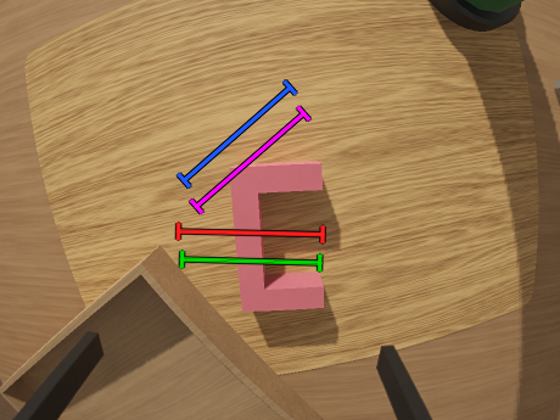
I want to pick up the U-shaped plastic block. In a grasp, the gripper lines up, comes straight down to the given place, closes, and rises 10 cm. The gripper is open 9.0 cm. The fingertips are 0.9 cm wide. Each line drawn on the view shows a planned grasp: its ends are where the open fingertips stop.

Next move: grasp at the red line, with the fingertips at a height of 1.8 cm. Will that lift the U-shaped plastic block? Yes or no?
Yes
